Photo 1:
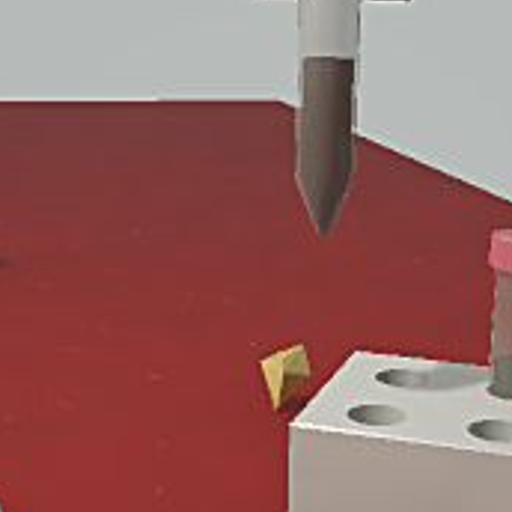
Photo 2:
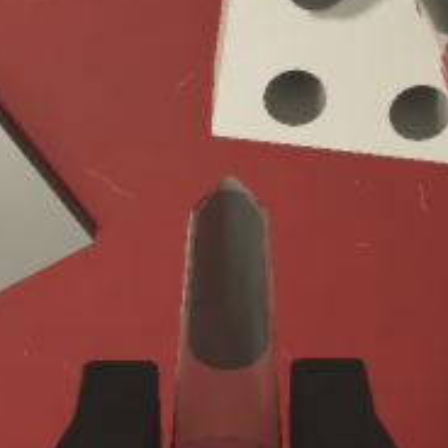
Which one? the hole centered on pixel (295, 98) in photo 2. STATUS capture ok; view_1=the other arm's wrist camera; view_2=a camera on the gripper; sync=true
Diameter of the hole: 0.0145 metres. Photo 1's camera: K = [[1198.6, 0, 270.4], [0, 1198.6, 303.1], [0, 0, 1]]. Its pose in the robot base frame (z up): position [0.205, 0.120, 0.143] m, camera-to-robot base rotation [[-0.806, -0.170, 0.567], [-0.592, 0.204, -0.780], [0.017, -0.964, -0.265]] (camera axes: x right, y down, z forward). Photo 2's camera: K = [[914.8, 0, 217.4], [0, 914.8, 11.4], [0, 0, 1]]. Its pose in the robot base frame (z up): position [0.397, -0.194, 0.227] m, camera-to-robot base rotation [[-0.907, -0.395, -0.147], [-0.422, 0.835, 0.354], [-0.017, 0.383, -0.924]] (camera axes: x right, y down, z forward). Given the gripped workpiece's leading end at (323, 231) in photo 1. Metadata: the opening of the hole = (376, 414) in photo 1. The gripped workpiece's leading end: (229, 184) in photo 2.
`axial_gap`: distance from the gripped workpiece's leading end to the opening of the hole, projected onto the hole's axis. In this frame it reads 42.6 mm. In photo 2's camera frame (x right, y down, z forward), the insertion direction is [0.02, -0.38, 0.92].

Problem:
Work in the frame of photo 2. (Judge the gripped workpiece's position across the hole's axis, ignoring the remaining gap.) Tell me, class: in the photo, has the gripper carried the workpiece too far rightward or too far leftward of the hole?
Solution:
It has carried it too far leftward.
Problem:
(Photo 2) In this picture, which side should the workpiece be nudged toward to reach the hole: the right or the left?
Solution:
It should be nudged toward the right.
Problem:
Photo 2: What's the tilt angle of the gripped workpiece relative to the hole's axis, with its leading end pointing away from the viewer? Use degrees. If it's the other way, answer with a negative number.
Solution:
0.2
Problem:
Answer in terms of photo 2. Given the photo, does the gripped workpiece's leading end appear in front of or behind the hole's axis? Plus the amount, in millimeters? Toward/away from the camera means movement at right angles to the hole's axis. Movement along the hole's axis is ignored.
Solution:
In front, 5.9 mm
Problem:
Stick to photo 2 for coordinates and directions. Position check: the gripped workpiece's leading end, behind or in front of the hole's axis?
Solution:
In front
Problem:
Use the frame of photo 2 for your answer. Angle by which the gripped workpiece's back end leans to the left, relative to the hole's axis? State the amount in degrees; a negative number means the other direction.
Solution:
0.0
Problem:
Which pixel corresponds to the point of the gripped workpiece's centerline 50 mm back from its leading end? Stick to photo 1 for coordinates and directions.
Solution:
(329, 12)
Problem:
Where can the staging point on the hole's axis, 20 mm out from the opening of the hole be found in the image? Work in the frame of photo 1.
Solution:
(380, 334)
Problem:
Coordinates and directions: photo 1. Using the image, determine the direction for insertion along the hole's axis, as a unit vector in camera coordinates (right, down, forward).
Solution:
[-0.02, 0.96, 0.26]
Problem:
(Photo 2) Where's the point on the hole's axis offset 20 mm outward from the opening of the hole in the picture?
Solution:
(301, 143)
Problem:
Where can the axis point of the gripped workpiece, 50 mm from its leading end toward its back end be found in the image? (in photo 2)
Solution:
(227, 392)
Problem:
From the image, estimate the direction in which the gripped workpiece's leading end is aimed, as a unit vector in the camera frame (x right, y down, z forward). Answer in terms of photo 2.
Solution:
[0.02, -0.38, 0.93]
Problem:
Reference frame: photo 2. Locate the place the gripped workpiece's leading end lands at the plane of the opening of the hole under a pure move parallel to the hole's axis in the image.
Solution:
(230, 78)
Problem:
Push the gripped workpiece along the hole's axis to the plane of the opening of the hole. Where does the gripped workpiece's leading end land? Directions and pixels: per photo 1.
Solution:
(318, 403)
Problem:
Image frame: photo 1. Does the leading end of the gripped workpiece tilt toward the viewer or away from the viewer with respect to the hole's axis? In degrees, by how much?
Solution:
Toward, 0.2 degrees
